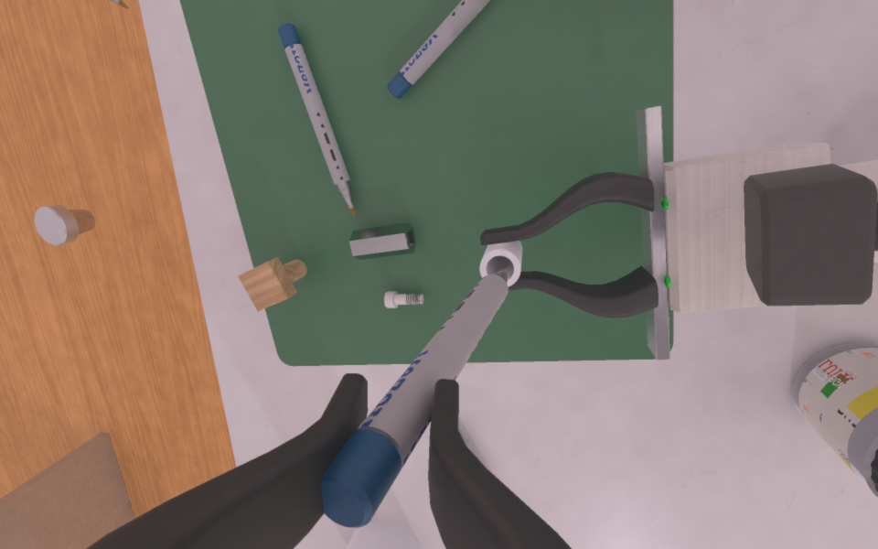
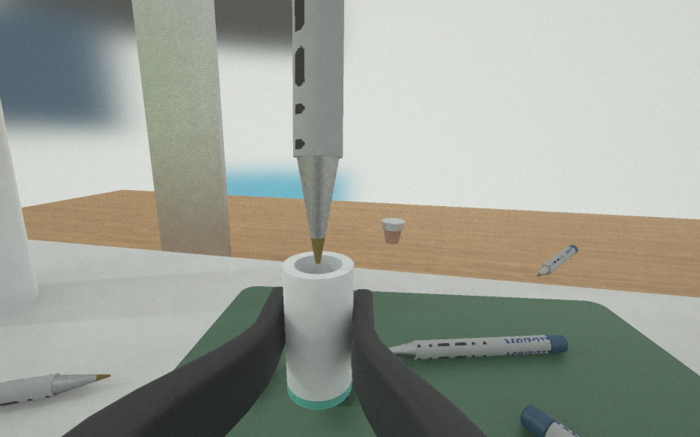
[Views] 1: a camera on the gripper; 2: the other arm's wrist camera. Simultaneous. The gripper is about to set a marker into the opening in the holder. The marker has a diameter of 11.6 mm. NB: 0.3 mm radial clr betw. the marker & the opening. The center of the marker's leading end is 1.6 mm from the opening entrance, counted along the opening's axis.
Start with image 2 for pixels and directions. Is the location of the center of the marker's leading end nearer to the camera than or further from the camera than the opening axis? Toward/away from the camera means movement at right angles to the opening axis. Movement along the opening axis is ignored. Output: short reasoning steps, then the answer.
Image 2: leading end at (317, 263), opening at (318, 263)
Image 1: leading end at (507, 268), opening at (500, 269)
Let g be the gap along the axis, d the offset away from image 2's camera, and s the offset to the right in image 2
s ≈ -0.1 mm
In image 2 it looks 0.2 mm out along the axis: 0.92 g + 0.39 d = 0.2
In image 1 it looks 3.1 mm across the axis (right is positive): -0.88 d - 0.48 s = 3.1
Solving: g = 1.7 mm, d = -3.5 mm
=> nearer

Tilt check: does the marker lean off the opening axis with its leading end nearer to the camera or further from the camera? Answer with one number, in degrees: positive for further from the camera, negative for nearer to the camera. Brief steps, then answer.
If it were straight, the marker would be seen about 67° from end-on
It's seen about 77° from end-on
Its rear end leans 77 - 67 = 10° further from the camera, so its leading end points nearer to the camera
=> -10

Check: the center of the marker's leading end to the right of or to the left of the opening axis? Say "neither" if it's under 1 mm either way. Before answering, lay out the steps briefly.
Leading end at (317, 263), opening at (318, 263)
Gap along the axis ≈ 1.6 mm
Pushed straight in, it lands at (317, 269)
Its miss has a component of 0.6 px to the left
Scale that way ≈ 4.07 px/mm
Offset = 0.6 / 4.07 = 0.1 mm
=> neither

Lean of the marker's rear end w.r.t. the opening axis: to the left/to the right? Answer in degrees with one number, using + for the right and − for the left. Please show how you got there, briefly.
Leading end at (317, 263)
50 mm back along its center line: (318, 46)
If it were straight, that would be at (315, 33)
The difference has a component of 3.1 px to the right
At about 4.7 px/mm, that's 3.1 / 4.7 = 0.7 mm
Its rear end leans asin(0.7 / 50) = 1° that way, so its leading end points to the left
=> 1
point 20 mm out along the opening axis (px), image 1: (496, 283)
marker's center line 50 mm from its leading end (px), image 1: (474, 314)
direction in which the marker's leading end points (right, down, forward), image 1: [0.36, -0.32, 0.88]
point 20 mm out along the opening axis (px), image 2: (317, 185)
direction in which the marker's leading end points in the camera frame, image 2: [-0.01, 0.99, 0.10]
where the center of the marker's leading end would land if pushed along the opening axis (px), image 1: (507, 267)

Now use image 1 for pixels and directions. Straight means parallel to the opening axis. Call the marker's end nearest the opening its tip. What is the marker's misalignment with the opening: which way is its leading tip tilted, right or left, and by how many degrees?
Right, 9 degrees

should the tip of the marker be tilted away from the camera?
yes

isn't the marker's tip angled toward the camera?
yes
